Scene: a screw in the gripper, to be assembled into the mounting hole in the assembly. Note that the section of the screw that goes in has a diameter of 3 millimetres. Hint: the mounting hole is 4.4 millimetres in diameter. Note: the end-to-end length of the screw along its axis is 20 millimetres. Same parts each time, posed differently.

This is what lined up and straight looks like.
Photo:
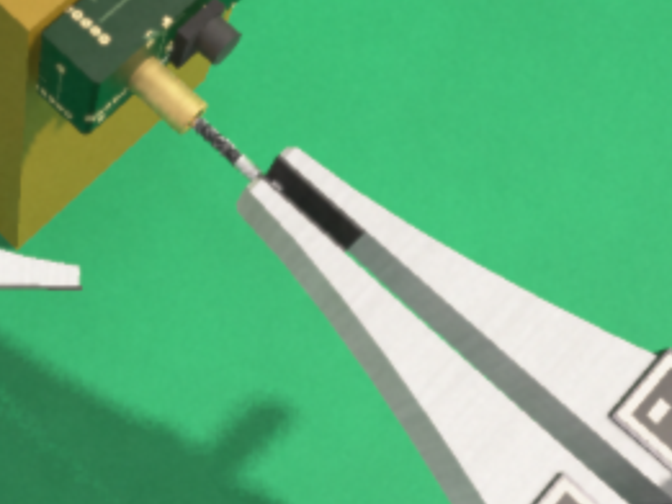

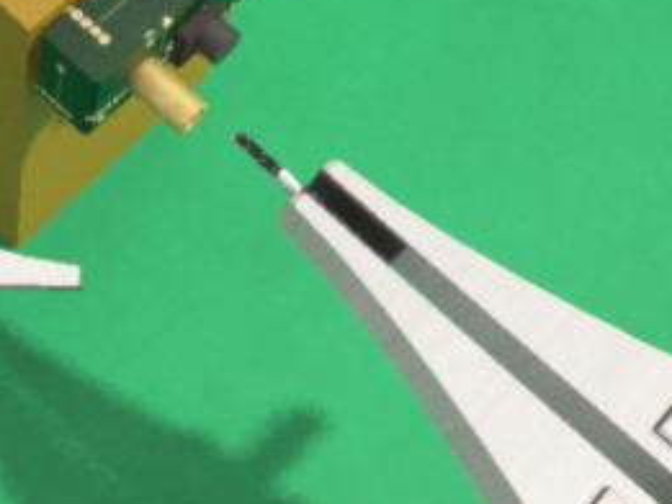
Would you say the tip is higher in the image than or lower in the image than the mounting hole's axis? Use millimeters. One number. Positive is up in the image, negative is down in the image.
3
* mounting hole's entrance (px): (194, 120)
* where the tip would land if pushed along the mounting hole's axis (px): (206, 106)

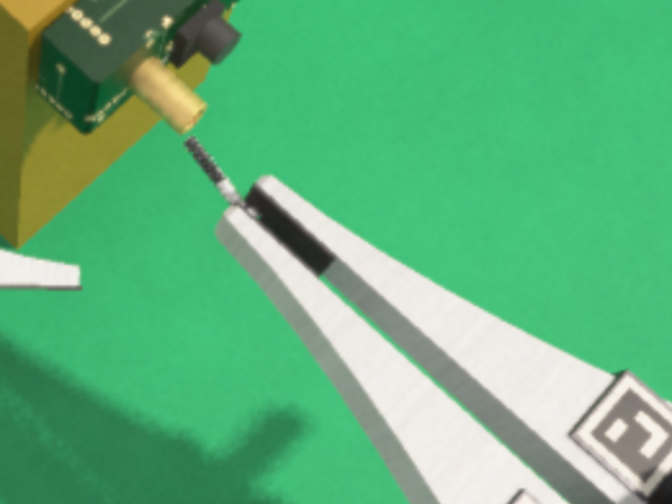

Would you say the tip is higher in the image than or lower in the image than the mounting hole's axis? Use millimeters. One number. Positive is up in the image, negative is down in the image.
-3
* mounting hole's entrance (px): (194, 120)
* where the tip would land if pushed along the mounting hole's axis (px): (186, 138)

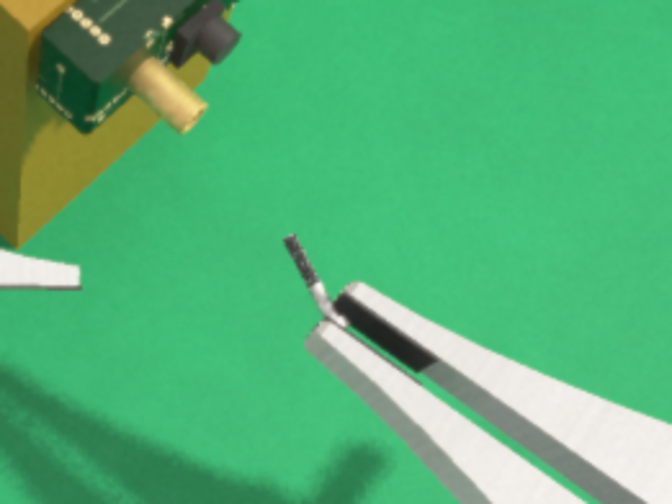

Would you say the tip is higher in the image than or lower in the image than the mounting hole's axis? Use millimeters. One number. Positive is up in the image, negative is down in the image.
-4
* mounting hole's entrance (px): (194, 120)
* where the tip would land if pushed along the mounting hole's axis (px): (185, 143)

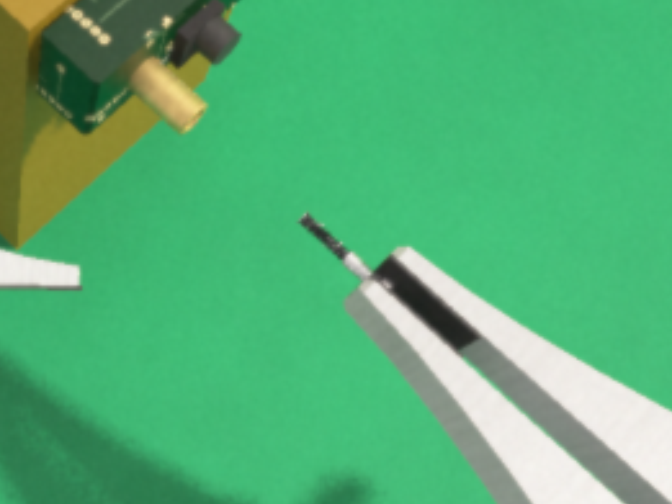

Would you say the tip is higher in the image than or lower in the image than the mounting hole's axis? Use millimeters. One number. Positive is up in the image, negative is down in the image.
0
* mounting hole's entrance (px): (194, 120)
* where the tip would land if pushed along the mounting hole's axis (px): (194, 120)

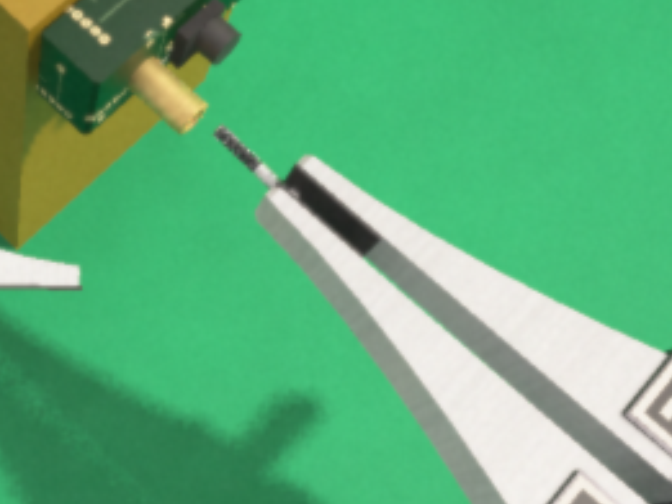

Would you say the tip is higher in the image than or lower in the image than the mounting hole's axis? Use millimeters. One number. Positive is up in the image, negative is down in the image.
2
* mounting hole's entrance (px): (194, 120)
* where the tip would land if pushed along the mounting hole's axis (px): (204, 117)

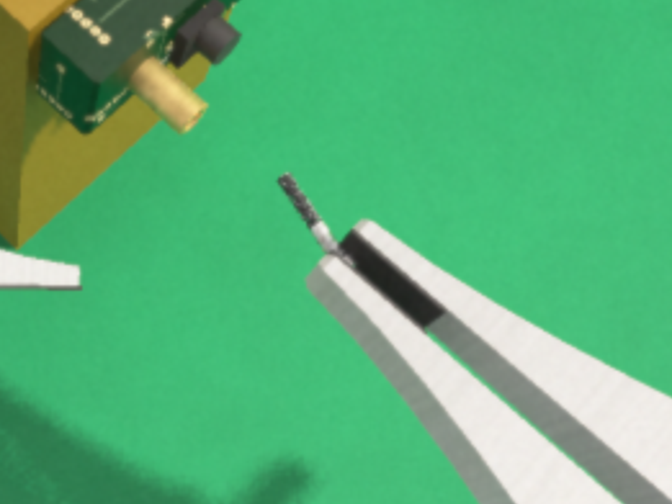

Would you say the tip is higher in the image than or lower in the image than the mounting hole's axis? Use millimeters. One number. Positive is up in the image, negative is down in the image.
3
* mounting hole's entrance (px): (194, 120)
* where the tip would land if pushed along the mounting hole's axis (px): (201, 103)

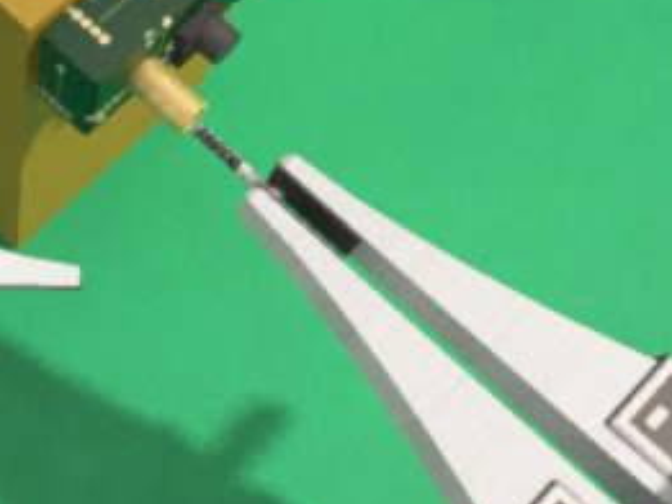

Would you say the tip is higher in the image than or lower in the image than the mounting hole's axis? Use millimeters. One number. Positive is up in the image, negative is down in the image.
-1
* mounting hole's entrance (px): (194, 120)
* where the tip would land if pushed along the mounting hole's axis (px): (192, 124)
